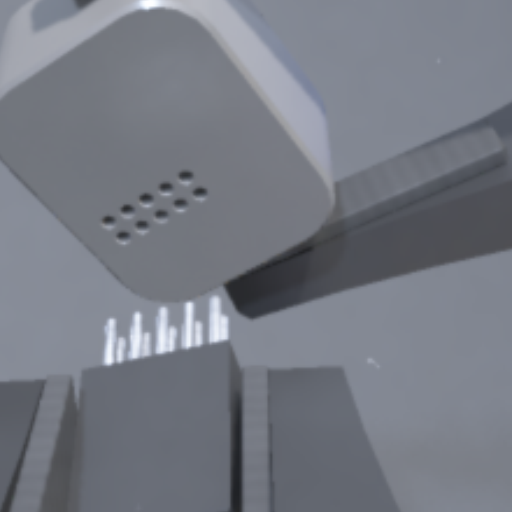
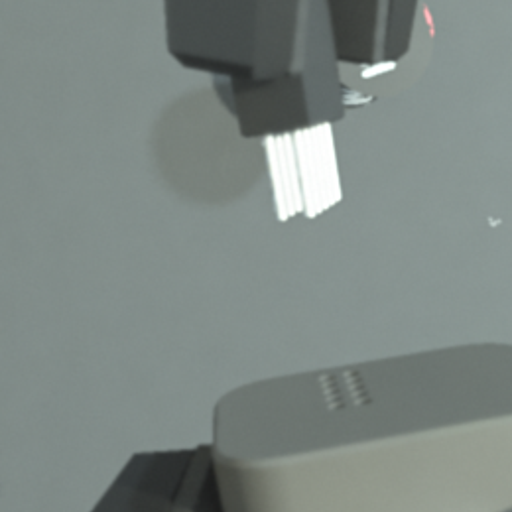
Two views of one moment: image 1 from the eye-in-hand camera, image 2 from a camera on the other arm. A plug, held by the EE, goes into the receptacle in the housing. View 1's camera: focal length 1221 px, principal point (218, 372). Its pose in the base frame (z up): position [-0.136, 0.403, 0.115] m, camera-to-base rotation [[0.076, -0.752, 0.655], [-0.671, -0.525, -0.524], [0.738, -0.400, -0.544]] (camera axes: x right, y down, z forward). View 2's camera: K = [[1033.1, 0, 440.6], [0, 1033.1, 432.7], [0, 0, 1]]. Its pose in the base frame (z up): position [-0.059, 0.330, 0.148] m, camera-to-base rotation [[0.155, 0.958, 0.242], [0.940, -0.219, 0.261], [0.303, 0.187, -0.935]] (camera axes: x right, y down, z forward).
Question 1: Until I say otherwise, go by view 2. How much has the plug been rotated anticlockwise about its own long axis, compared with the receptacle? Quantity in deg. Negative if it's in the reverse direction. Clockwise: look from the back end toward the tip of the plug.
-19
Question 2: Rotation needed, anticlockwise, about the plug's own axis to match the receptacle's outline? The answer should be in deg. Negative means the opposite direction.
19
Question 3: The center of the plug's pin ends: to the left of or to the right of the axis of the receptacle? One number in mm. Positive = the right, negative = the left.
0
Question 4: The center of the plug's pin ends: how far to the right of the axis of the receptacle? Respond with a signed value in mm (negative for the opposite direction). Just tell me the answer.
0
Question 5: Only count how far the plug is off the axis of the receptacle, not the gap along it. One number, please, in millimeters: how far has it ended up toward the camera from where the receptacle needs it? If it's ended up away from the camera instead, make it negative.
+2 mm
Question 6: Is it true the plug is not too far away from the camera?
Yes
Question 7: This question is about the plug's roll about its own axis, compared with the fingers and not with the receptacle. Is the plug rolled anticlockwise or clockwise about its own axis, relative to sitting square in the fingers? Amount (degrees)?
anticlockwise, 12 degrees
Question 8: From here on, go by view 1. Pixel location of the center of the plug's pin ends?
(167, 321)
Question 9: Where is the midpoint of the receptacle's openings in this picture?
(153, 208)
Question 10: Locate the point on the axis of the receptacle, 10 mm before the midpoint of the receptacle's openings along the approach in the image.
(150, 269)
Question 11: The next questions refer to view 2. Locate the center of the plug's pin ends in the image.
(310, 208)
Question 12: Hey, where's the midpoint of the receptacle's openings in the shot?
(344, 389)
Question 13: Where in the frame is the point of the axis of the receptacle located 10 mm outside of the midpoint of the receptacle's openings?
(328, 291)
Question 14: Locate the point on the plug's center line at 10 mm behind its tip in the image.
(291, 96)
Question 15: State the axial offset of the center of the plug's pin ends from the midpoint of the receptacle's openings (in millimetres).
18 mm
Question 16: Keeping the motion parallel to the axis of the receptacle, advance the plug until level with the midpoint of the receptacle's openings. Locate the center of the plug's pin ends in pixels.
(340, 395)
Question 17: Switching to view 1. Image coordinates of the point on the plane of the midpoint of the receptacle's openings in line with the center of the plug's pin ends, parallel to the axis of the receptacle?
(172, 203)
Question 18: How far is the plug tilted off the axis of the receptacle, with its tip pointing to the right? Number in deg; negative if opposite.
0
